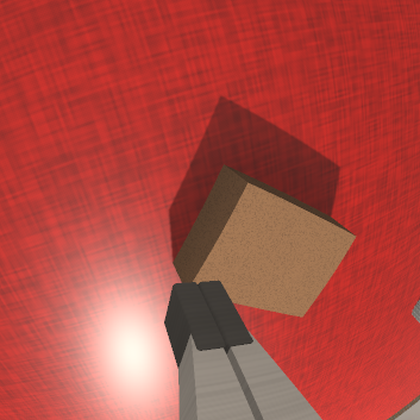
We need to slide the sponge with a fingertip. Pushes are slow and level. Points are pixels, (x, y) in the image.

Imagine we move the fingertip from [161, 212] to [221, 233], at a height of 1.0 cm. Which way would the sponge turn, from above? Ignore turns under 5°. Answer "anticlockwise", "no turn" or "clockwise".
no turn
